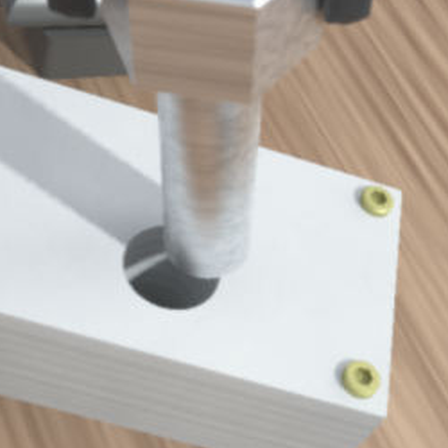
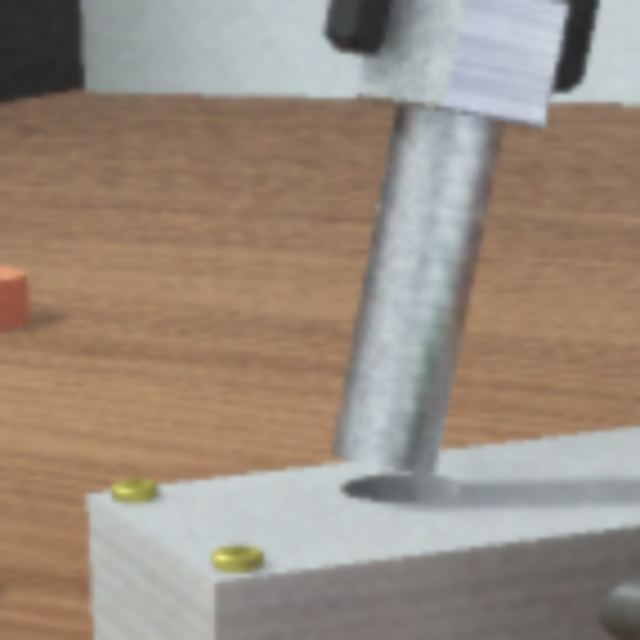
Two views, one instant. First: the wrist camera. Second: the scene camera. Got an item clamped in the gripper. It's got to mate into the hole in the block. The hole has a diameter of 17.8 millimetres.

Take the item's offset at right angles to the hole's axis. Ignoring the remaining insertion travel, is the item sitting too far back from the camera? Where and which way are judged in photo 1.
Yes.
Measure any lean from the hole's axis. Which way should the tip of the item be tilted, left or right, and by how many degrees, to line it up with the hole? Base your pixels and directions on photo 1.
Left, 13 degrees
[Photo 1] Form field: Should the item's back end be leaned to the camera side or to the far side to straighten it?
The back end should be leaned 4° to the far side.
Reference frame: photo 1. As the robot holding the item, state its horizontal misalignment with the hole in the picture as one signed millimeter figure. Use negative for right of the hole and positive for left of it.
-4.1 mm
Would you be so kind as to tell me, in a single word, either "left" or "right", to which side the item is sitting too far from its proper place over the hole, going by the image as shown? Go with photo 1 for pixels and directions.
right
